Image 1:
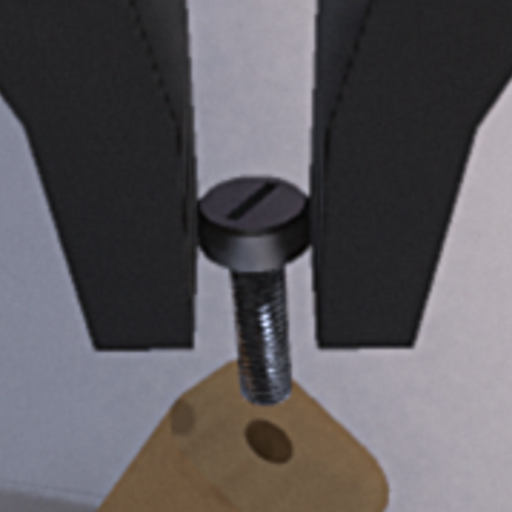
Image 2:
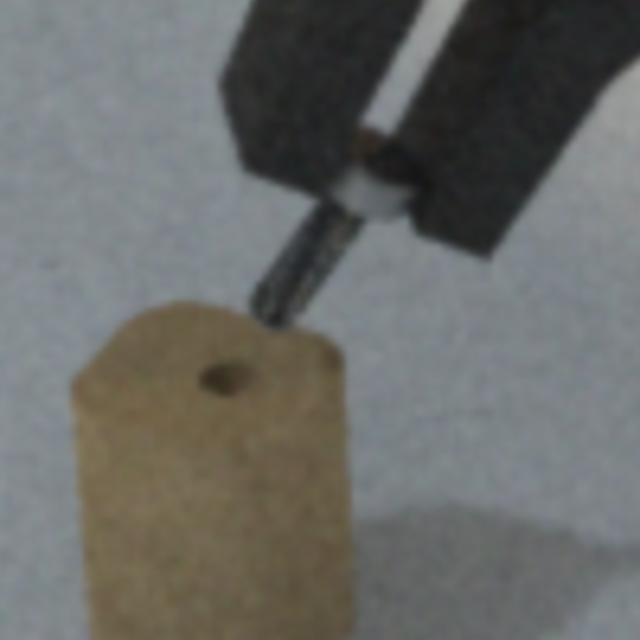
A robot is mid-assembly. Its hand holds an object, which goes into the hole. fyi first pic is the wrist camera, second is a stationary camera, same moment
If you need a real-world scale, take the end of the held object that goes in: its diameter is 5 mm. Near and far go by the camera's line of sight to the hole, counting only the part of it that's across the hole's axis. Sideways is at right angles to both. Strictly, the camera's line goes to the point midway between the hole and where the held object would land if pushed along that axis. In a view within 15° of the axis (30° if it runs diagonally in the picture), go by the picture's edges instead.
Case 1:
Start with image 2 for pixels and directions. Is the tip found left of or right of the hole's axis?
right
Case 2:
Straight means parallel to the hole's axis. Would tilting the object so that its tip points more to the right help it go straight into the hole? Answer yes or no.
yes
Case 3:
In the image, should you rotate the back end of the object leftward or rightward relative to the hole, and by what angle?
Leftward, 33°
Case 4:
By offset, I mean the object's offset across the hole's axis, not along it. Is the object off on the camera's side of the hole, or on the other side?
the other side
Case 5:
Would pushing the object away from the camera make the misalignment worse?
Yes
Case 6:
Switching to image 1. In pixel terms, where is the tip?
(266, 390)
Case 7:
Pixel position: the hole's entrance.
(269, 441)
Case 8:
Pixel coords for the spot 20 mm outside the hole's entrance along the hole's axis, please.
(381, 306)
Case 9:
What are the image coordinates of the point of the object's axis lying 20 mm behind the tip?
(252, 203)
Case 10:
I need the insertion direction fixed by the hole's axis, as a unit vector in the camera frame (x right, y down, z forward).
[-0.52, 0.61, 0.60]
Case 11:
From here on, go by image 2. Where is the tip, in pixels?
(267, 315)
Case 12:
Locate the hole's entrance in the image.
(228, 378)
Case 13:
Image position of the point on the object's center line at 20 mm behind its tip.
(380, 158)
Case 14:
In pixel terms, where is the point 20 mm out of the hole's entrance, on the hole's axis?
(217, 195)
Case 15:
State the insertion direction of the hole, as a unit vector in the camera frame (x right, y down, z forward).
[-0.01, 0.85, 0.52]
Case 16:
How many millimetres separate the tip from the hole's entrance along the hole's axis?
6.3 mm
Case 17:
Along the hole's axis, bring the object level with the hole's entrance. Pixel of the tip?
(270, 372)
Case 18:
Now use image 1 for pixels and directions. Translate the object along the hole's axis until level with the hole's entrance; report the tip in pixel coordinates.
(234, 430)
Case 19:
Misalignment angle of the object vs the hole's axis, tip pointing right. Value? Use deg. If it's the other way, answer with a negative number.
31
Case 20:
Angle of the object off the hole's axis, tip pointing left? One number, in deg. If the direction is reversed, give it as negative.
-31
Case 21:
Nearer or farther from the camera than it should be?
nearer
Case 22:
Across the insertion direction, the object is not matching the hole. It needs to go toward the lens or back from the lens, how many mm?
Back from the lens, 2.1 mm.
